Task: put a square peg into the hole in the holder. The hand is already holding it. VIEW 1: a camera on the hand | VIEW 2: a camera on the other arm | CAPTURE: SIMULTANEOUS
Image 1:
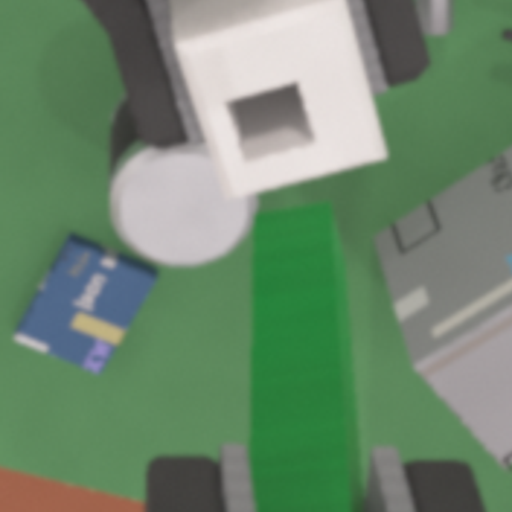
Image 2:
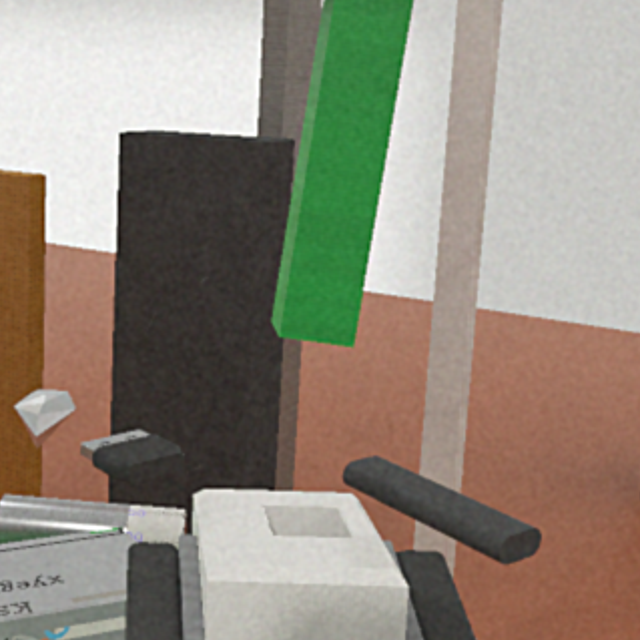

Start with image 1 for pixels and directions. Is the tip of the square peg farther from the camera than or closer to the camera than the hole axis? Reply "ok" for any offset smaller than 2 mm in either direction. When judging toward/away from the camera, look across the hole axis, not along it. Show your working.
Image 1: tip at (299, 238), hole at (271, 123)
Image 2: tip at (311, 334), hole at (306, 519)
Let g be the gap along the axis, d the offset away from image 1's camera, and s the offset to the right in image 1
s ≈ 0.3 mm
In image 1 it looks 14.2 mm out along the axis: 0.5 g + 0.86 d = 14.2
In image 2 it looks 22.9 mm out along the axis: 0.92 g + 0.38 d - 0.05 s = 22.9
Solving: g = 23.8 mm, d = 2.7 mm
=> Farther
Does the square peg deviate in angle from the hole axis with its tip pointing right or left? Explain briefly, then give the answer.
Tip at (299, 238)
30 mm back along its center line: (305, 411)
If it were straight, that would be at (337, 405)
The difference has a component of 33.1 px left
At about 9.88 px/mm, that's 33.1 / 9.88 = 3.4 mm
Its rear end leans asin(3.4 / 30) = 7° that way, so its tip points right
=> Right
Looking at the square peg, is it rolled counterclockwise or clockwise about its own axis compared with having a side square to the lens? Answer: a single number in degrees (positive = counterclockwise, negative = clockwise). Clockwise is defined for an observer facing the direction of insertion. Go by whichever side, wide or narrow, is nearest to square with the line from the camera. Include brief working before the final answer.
Across its tip, its midline runs from (261, 245) to (338, 232)
Square to the camera, that would run from (260, 239) to (338, 238)
So it's rolled about 10° counterclockwise
=> 10
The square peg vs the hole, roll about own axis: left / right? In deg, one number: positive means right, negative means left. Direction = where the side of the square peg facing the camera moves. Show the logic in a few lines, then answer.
Across its tip, its midline runs from (261, 245) to (338, 232)
Matched to the hole, that would run from (261, 246) to (337, 231)
So it's rolled about 2° right
=> 2
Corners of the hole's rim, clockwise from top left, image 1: (225, 102), (297, 82), (315, 144), (245, 163)
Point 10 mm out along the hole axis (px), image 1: (279, 162)
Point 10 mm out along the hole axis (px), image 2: (310, 444)
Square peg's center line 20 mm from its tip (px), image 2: (337, 179)
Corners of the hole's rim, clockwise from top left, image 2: (262, 503), (337, 505), (353, 537), (273, 535)
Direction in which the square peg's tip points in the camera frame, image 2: [-0.14, 0.98, 0.13]
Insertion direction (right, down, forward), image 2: [-0.03, 0.99, 0.12]
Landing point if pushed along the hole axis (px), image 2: (302, 511)
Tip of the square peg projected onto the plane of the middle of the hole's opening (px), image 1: (276, 139)
